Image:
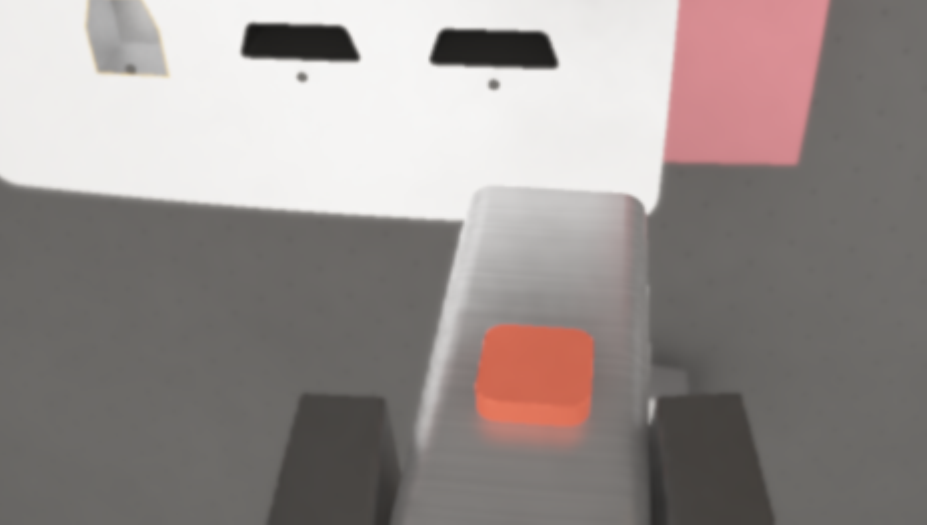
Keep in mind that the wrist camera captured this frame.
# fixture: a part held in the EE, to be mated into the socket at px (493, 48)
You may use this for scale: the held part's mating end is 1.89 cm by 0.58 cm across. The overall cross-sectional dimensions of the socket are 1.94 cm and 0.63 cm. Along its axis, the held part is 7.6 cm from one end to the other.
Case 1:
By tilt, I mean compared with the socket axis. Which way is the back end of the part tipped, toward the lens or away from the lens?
Toward the lens

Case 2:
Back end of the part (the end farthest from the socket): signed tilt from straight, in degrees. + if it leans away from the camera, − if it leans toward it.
-5°

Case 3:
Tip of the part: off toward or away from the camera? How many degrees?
Away, 5°

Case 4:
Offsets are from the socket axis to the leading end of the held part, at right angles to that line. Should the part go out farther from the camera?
No

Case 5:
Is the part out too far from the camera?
Yes

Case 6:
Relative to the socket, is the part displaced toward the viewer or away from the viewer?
Away from the viewer

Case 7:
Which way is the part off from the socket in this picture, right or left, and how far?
Right, 11.8 mm

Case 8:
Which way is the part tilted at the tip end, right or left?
Right

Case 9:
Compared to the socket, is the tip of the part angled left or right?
Right.
